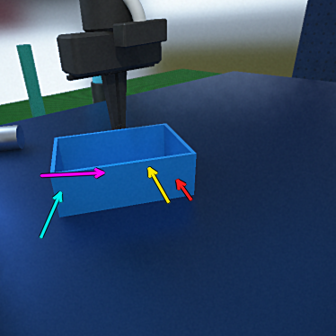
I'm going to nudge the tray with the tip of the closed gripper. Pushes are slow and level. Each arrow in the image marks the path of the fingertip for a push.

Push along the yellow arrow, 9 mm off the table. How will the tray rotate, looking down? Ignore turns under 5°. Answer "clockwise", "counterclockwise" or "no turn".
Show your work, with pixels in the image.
The push goes from [168, 201] to [149, 168].
In the image, it goes mostly up.
The center of mass is at [119, 169]. Projected to the push's height, it's at [120, 176].
The push's line passes right of the center of mass.
Pushing up, right of the center of mass, turns it counterclockwise.
Answer: counterclockwise
